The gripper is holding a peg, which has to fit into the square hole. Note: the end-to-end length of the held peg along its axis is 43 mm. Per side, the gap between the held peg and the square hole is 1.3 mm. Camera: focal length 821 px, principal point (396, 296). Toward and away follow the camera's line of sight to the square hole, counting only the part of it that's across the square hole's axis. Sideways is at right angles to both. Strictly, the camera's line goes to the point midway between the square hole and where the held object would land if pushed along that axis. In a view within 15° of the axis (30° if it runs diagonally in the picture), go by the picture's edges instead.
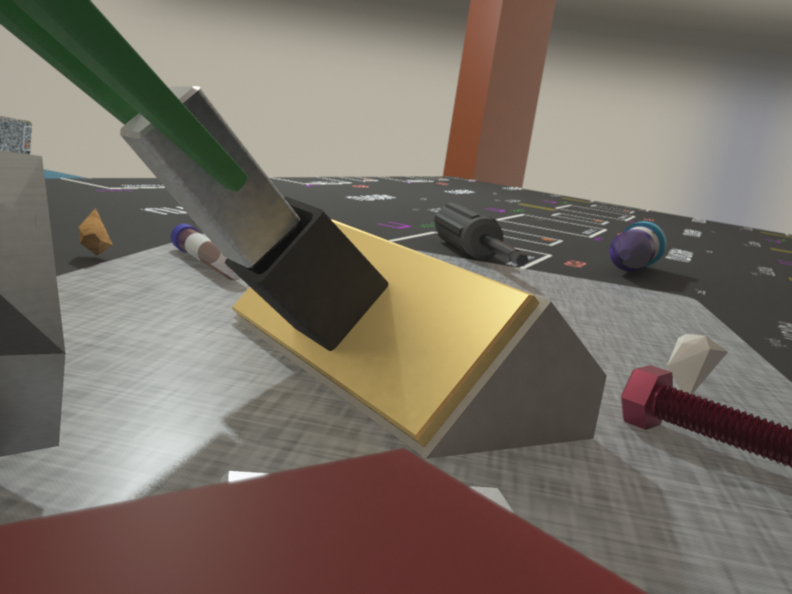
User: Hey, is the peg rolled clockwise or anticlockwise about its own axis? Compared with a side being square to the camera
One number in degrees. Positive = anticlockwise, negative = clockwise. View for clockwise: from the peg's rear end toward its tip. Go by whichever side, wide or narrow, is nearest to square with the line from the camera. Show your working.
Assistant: Across its tip, its midline runs from (240, 262) to (285, 219)
Square to the camera, that would run from (238, 260) to (288, 221)
So it's rolled about 12° anticlockwise
Answer: 12
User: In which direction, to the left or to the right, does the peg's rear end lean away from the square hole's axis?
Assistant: Right
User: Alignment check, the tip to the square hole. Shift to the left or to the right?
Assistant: Right
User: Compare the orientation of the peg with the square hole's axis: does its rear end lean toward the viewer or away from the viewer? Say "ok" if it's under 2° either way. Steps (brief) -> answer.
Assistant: If it were straight, the peg would be seen about 65° from end-on
It's seen about 68° from end-on
Its rear end leans 68 - 65 = 3° away from the viewer, so its tip points toward the viewer
Answer: Away
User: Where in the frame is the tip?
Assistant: (263, 240)
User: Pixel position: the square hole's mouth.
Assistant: (272, 237)
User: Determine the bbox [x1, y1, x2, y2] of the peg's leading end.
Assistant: [228, 215, 299, 267]
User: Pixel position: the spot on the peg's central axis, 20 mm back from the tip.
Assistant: (216, 182)
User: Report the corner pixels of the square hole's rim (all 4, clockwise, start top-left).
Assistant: (281, 201), (316, 214), (261, 276), (230, 258)
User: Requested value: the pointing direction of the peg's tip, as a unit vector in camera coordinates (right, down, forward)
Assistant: [0.51, 0.69, 0.51]
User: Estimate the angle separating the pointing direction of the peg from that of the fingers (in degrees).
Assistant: 8°
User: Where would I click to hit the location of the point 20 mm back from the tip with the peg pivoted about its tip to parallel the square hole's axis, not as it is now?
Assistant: (211, 188)
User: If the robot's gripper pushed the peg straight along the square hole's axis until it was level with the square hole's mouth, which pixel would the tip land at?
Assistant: (266, 243)
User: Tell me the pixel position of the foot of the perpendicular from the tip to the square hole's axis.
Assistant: (269, 234)
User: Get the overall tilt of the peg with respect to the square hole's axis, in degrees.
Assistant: 6°
